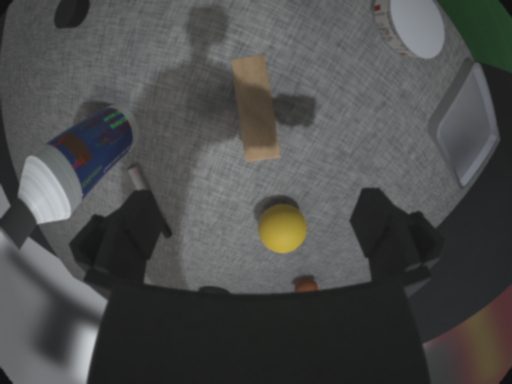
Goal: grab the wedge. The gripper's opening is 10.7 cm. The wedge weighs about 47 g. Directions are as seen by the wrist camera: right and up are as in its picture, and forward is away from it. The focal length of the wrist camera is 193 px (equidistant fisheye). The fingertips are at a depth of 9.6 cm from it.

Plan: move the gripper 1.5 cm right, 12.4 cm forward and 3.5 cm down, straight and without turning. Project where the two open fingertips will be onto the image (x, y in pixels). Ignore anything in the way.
[223, 229] and [313, 227]

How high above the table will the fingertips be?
6.0 cm

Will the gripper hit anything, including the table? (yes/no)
no

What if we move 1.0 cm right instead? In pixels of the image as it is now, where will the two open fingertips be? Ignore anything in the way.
[174, 207] and [368, 204]

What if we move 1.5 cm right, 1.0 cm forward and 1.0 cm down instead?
[190, 224] and [366, 220]

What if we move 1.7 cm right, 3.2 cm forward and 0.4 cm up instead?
[203, 198] and [354, 196]
